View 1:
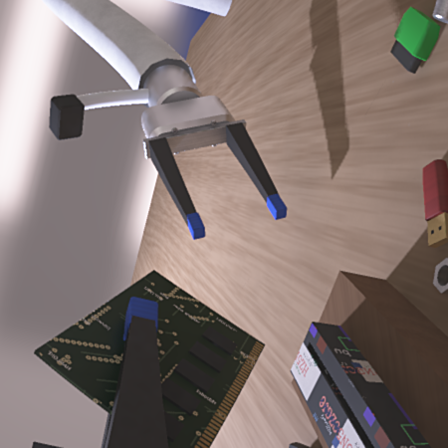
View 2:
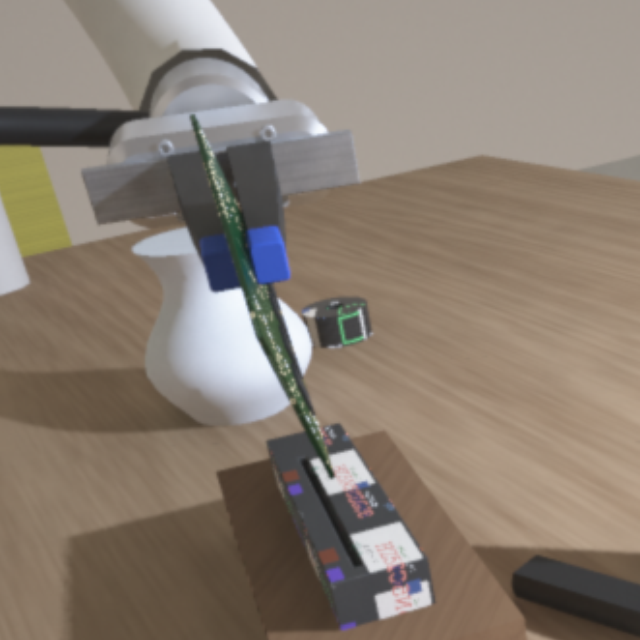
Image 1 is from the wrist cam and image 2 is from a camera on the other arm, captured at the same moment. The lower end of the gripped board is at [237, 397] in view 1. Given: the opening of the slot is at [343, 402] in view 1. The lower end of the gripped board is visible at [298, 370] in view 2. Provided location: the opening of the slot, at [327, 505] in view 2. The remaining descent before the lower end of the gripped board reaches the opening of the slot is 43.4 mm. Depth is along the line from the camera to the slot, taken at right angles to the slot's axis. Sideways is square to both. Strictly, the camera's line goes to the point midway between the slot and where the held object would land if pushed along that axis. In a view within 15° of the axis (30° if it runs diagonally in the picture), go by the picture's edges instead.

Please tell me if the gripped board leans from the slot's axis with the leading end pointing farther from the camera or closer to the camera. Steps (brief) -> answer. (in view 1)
If it were straight, the gripped board would be seen about 69° from end-on
It's seen about 85° from end-on
Its tail end leans 85 - 69 = 16° farther from the camera, so its leading end points closer to the camera
So: closer

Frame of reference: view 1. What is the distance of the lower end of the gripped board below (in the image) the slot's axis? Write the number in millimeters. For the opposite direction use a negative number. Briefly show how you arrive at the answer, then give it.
Leading end at [237, 397], slot at [343, 402]
Gap along the axis ≈ 43.4 mm
Pushed straight in, it lands at [344, 407]
Its miss has a component of 4.8 px down in the image
Scale that way ≈ 2.6 px/mm
Offset = 4.8 / 2.6 = 1.8 mm
So: 1.8

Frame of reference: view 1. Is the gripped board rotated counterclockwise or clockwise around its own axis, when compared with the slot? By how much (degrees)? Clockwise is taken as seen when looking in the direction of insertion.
clockwise, 5°

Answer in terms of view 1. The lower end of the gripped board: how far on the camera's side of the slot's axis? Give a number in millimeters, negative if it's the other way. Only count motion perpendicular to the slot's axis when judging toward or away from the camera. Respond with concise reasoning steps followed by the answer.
View 1: leading end at [237, 397], slot at [343, 402]
View 2: leading end at [298, 370], slot at [327, 505]
Let g be the gap along the axis, d the offset away from view 1's camera, and s the offset downward in view 1
s ≈ 1.8 mm
In view 1 it looks 35.9 mm out along the axis: 0.84 g + 0.54 d = 35.9
In view 2 it looks 40.0 mm out along the axis: 0.9 g - 0.32 d + 0.3 s = 40.0
Solving: g = 43.5 mm, d = -1.1 mm
So: 1.1

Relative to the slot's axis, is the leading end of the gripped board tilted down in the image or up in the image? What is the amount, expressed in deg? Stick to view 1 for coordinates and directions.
down, 26°

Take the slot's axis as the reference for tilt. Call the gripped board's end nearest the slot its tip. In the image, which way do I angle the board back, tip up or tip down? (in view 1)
Tip up
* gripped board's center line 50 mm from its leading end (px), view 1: [120, 316]
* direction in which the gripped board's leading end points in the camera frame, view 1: [0.81, 0.52, -0.28]
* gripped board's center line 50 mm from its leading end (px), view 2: [234, 239]
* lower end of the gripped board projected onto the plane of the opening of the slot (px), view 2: [328, 502]

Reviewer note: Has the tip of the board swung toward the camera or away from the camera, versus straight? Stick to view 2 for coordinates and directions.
The tip has swung 29° away from the camera.

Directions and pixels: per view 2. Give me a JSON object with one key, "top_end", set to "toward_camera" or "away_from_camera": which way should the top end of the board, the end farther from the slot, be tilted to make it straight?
{"top_end": "away_from_camera"}
